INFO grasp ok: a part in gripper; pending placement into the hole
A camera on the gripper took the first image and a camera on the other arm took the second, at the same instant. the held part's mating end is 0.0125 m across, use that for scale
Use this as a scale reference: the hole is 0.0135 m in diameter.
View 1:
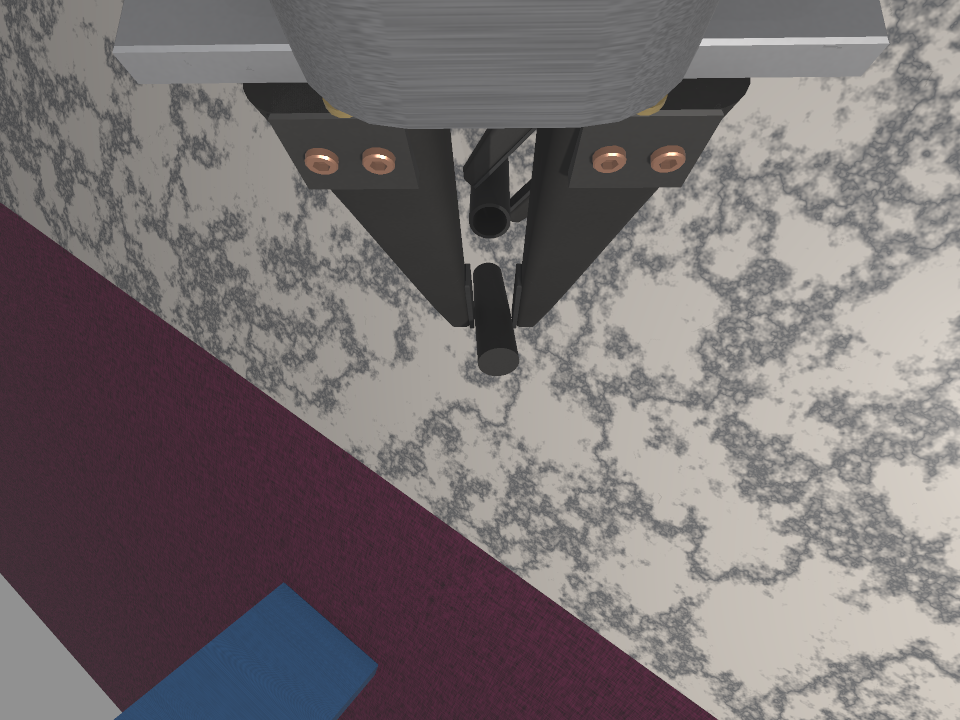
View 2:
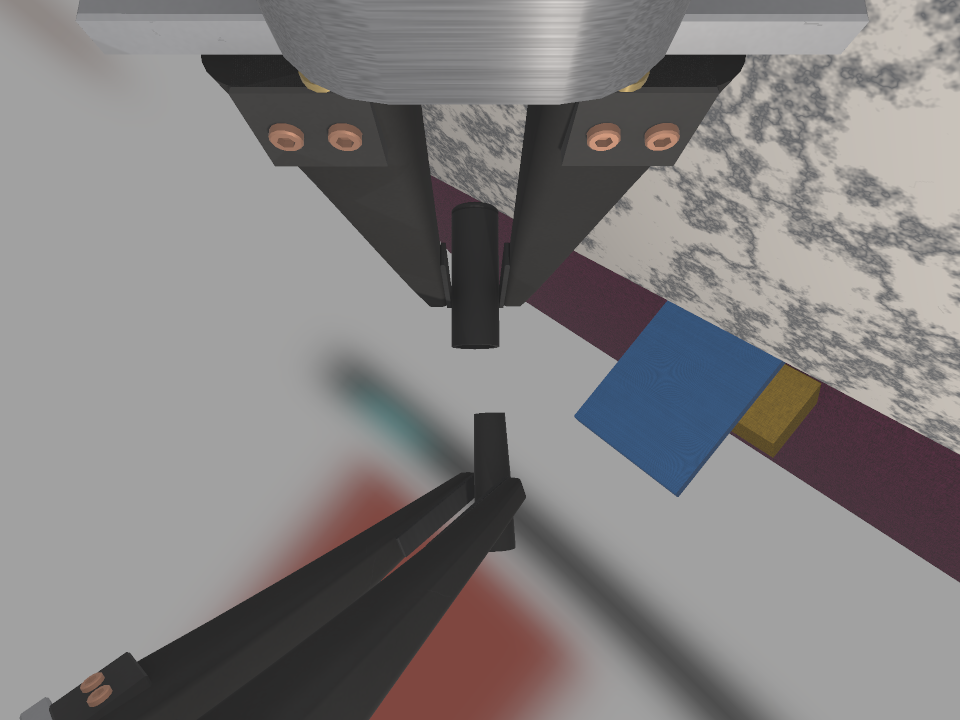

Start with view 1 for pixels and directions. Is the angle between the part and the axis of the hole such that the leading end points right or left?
left
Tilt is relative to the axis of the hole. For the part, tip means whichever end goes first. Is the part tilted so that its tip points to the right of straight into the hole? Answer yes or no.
no
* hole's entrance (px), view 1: (489, 221)
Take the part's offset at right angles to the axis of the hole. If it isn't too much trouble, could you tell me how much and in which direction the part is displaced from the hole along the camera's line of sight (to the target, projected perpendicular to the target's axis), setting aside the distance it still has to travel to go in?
7.4 mm away from the camera
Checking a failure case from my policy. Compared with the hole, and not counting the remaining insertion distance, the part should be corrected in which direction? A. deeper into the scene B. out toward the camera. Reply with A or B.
B
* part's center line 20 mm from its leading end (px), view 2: (492, 472)
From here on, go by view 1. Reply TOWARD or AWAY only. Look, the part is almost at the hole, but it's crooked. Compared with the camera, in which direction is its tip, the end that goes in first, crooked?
AWAY
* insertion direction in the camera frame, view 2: [0.00, -1.00, 0.09]
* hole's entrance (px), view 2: (475, 346)
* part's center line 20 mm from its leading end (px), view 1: (491, 310)
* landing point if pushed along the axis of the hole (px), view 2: (489, 348)
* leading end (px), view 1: (487, 274)
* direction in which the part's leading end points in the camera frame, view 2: [-0.04, -0.98, 0.18]
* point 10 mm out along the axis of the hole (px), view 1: (489, 237)
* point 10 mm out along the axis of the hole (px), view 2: (475, 376)
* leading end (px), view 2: (489, 413)
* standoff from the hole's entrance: 22.7 mm
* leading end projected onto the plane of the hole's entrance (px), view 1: (487, 237)
